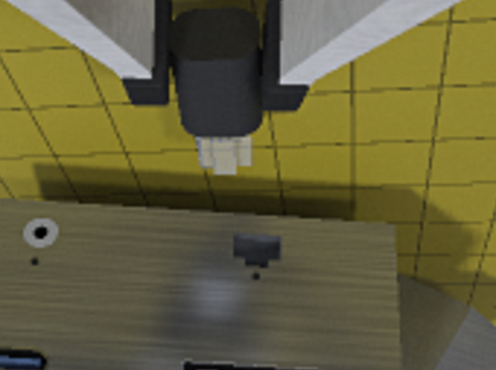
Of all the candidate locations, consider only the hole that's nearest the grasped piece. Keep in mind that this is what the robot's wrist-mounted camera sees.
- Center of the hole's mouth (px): (257, 246)
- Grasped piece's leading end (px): (226, 155)
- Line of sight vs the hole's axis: 30°
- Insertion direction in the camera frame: [-0.02, 0.47, 0.88]
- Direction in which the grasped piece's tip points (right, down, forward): [0.07, 0.45, 0.89]
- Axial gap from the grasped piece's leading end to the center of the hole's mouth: 29.1 mm
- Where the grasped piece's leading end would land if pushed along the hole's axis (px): (222, 221)
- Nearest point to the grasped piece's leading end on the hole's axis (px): (266, 183)
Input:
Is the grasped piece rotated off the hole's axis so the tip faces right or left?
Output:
Right
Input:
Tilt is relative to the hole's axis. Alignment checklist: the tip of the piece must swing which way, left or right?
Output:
left
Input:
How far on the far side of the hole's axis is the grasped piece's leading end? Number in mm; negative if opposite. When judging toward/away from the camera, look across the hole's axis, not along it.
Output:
6.8
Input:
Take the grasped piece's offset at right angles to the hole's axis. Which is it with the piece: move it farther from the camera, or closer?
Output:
Move it closer to the camera, 6.8 mm.
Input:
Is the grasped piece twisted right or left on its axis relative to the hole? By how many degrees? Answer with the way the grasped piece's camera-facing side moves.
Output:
Right, 2°
